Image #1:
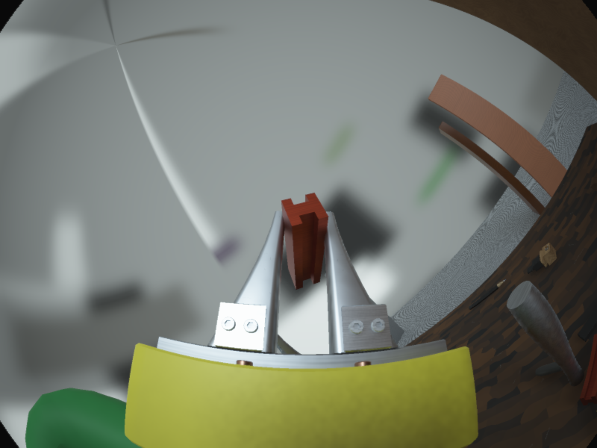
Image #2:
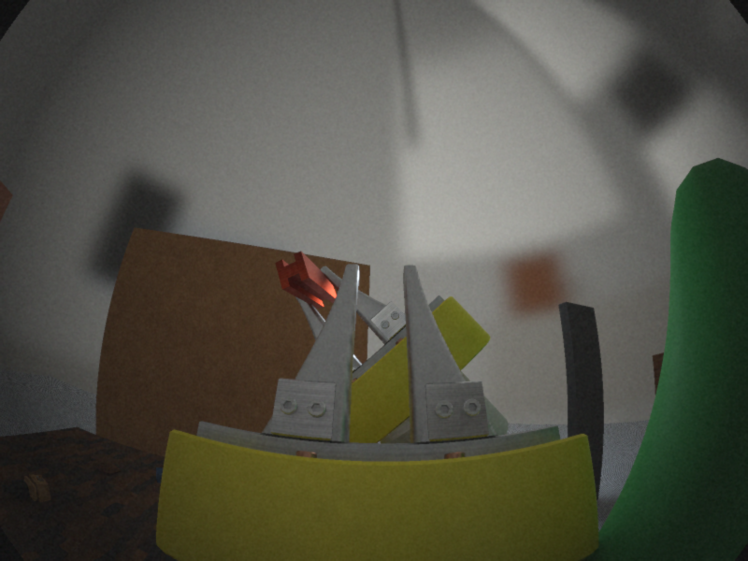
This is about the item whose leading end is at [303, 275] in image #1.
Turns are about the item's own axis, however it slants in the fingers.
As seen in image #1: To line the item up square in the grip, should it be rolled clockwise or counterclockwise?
Clockwise

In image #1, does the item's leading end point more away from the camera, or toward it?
Away

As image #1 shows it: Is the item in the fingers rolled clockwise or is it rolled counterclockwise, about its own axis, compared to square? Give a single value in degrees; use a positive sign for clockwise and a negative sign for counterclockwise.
-20

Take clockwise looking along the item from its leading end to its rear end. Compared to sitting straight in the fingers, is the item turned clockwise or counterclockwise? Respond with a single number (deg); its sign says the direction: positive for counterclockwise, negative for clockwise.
-20

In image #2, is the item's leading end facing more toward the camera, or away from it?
Toward
